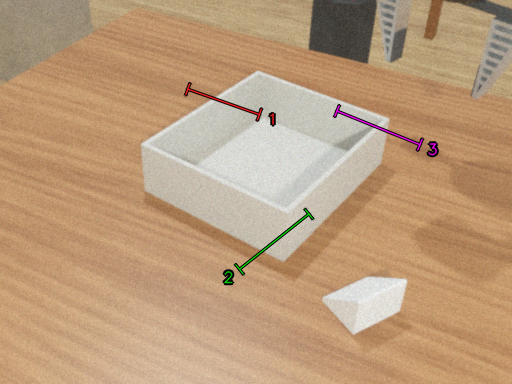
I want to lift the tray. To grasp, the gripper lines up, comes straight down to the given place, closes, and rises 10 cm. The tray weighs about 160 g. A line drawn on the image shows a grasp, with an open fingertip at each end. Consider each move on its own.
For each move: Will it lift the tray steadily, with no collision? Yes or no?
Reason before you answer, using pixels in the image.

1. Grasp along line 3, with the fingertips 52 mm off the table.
Open fingertips: (337, 111) and (419, 144)
Way in: clear.
Between the pads: nothing. They close 4 mm short of it.
Answer: No

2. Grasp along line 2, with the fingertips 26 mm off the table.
Open fingertips: (239, 269) and (308, 214)
Way in: a finger hits the tray at (306, 189).
Answer: No
